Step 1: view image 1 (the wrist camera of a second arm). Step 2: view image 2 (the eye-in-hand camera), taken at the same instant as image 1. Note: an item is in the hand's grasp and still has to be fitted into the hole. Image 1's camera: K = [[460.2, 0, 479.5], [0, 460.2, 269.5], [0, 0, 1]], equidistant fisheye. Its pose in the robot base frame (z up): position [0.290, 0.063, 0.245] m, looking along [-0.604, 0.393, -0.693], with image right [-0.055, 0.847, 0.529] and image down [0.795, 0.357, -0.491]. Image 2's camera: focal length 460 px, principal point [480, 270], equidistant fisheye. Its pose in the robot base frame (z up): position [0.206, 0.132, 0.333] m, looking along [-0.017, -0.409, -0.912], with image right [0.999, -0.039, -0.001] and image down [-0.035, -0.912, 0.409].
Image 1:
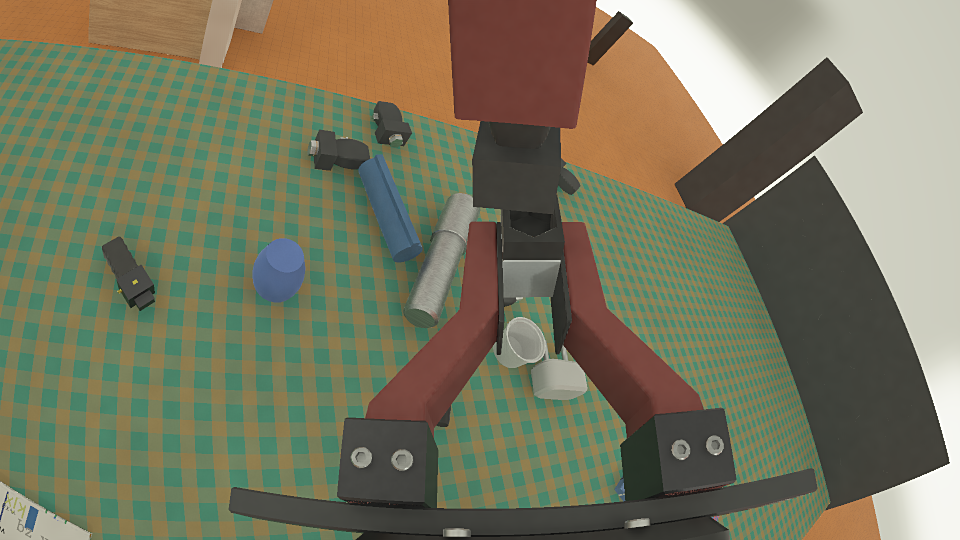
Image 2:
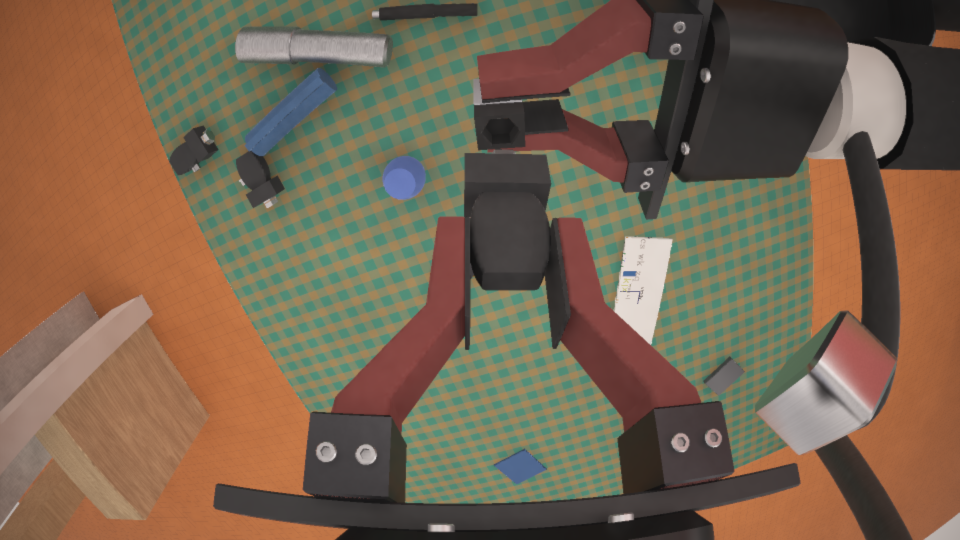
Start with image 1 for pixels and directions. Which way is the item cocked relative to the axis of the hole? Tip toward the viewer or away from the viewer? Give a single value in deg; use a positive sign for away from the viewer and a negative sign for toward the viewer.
0
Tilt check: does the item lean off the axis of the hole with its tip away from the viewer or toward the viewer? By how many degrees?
0 degrees
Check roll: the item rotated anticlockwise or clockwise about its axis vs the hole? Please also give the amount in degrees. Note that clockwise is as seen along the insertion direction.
Clockwise, 7 degrees
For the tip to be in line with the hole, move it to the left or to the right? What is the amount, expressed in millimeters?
Right, 4.5 mm
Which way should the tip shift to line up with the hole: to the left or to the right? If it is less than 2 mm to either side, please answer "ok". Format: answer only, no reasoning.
Right
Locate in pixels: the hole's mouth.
[532, 216]
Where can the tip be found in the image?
[515, 189]
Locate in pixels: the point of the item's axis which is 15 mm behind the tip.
[519, 137]
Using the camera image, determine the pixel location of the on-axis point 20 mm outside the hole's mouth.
[539, 152]
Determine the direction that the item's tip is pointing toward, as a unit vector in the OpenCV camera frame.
[0.00, 0.61, 0.80]
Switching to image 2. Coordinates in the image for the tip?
[502, 160]
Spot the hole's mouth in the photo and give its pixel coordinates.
[500, 132]
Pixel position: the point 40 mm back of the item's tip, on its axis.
[510, 261]
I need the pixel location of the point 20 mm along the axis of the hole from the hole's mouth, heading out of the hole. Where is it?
[503, 174]
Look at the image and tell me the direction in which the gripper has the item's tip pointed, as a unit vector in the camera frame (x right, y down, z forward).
[-0.02, -0.83, 0.56]
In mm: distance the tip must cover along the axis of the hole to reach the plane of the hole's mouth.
9.0 mm
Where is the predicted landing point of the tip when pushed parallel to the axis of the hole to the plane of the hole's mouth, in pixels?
[501, 142]
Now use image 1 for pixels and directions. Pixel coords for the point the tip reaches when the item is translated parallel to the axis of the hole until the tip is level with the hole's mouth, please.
[513, 216]
